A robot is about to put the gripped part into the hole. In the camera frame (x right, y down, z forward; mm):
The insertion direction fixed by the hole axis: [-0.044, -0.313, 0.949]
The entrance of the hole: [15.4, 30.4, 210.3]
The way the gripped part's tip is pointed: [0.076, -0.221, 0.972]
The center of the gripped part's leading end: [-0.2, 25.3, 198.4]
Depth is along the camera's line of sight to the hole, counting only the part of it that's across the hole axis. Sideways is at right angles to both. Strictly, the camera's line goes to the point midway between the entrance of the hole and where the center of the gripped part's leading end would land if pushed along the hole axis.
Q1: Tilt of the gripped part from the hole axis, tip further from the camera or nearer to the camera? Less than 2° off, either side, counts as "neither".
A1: further

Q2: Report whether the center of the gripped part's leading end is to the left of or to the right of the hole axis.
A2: left

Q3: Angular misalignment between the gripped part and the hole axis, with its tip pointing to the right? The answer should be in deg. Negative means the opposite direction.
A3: +6

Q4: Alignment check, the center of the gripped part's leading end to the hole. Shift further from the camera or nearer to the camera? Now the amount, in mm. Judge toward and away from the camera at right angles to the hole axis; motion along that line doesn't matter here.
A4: further, 11.2 mm
